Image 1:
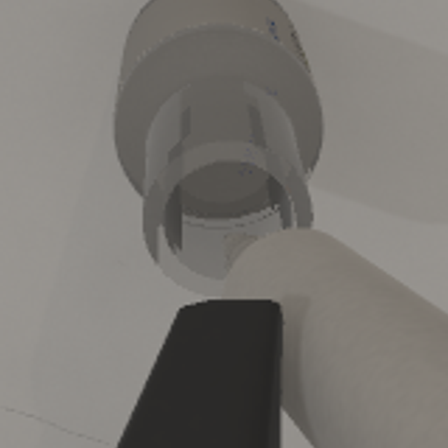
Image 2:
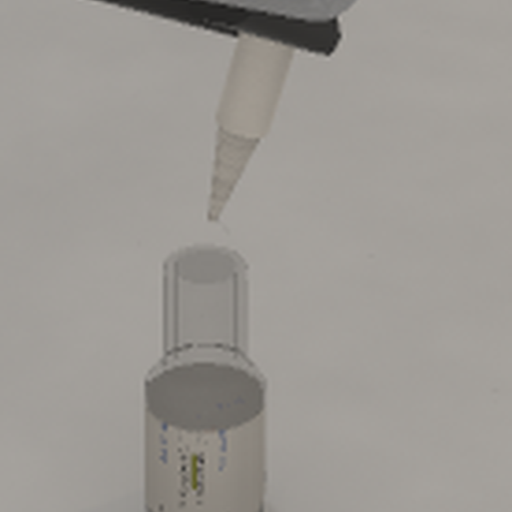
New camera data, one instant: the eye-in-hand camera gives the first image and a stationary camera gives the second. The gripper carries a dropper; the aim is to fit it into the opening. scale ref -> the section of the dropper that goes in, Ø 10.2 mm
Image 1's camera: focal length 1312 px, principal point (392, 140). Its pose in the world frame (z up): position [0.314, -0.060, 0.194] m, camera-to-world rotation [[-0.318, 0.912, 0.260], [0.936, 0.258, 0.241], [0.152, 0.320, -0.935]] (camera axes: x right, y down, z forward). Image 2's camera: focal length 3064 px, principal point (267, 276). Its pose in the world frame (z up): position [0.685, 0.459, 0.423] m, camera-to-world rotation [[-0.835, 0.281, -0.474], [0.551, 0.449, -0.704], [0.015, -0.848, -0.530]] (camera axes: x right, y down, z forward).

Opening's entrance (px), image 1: (228, 221)
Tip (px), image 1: (231, 242)
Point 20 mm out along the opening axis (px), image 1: (235, 298)
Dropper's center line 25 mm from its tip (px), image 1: (294, 300)
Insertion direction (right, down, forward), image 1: [-0.15, -0.32, 0.93]
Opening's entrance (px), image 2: (205, 267)
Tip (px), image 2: (212, 219)
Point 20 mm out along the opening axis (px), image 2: (206, 190)
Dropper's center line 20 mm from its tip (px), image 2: (235, 143)
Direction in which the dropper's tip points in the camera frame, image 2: [-0.27, 0.83, 0.48]
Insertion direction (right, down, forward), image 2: [-0.01, 0.85, 0.53]
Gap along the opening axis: 11 mm
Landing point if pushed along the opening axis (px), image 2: (211, 263)
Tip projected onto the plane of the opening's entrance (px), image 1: (227, 202)

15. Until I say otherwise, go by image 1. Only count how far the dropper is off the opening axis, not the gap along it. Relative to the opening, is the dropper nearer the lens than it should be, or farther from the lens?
Nearer

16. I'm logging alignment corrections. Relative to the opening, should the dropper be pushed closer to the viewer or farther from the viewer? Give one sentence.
It should be pushed farther from the viewer.

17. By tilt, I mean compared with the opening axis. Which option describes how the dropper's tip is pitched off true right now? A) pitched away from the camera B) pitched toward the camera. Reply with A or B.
A

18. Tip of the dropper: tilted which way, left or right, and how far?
11.0° to the left
